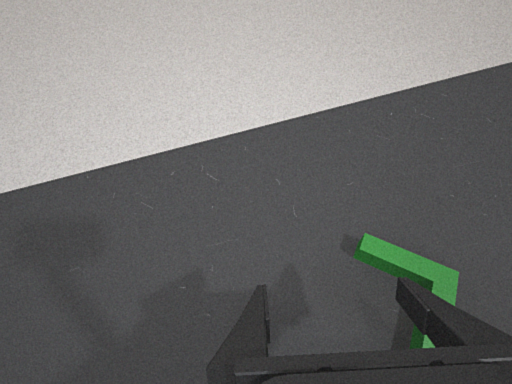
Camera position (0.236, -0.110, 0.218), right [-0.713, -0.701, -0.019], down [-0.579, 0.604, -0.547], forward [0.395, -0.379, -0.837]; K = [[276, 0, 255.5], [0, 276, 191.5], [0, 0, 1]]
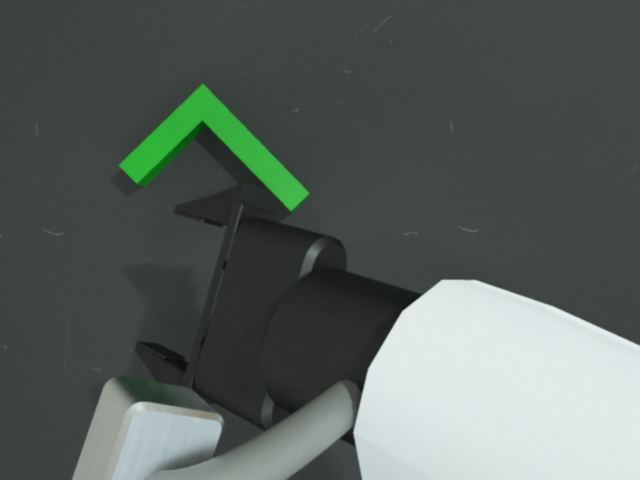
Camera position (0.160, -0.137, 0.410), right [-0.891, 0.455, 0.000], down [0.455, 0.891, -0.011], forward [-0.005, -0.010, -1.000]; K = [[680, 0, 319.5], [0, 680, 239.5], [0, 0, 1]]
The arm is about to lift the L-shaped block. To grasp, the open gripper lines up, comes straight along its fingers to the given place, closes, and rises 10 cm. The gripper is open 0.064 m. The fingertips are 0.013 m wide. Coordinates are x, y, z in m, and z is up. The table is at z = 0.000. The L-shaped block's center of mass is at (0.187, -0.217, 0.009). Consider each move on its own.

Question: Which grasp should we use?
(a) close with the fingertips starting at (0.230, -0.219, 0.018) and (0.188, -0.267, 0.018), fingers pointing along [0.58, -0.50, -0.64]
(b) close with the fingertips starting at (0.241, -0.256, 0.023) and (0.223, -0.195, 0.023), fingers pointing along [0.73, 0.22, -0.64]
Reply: (b)

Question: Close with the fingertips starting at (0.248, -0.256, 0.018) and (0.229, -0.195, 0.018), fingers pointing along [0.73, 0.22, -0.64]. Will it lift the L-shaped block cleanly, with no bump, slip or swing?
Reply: Yes.

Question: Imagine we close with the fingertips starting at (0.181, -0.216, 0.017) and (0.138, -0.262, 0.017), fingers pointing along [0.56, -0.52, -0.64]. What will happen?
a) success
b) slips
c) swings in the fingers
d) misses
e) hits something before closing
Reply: e
